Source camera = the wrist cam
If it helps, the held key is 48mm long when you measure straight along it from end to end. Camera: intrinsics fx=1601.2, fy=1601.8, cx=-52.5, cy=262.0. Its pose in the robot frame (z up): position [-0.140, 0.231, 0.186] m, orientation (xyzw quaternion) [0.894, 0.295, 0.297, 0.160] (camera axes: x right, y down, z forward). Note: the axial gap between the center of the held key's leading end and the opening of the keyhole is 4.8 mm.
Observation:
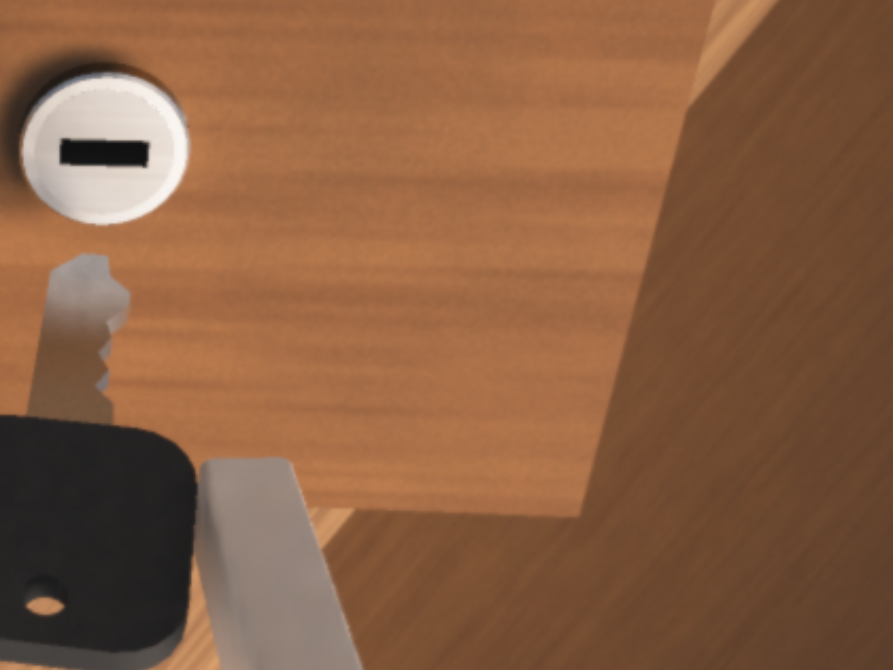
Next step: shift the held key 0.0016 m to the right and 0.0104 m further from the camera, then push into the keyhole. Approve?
No. That move goes the wrong way. Tilt the held key's rear end 8 degrees to the right and 13 degrees nearer to the camera, pivoting on its tip. Move the held key 0.0016 m to the right and 0.0104 m nearer to the camera. Then guide it straight in.
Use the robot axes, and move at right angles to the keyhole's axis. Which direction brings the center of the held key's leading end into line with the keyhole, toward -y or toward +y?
+y
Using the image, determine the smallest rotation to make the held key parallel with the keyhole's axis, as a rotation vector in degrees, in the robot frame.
[-13, -4, -7]
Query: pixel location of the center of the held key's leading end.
(95, 262)
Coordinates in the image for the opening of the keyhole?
(104, 152)
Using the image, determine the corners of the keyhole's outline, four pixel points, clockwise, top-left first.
(60, 138), (149, 140), (147, 167), (59, 164)
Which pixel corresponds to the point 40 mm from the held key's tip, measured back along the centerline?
(49, 578)
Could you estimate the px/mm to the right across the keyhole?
9.6
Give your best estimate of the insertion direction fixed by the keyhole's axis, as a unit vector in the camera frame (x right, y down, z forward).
[0.05, -0.51, 0.86]
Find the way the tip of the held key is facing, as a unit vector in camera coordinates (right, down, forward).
[0.16, -0.69, 0.70]
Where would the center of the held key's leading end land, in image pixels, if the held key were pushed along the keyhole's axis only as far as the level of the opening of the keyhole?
(93, 240)
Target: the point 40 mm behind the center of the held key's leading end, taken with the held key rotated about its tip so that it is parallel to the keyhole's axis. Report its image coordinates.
(107, 506)
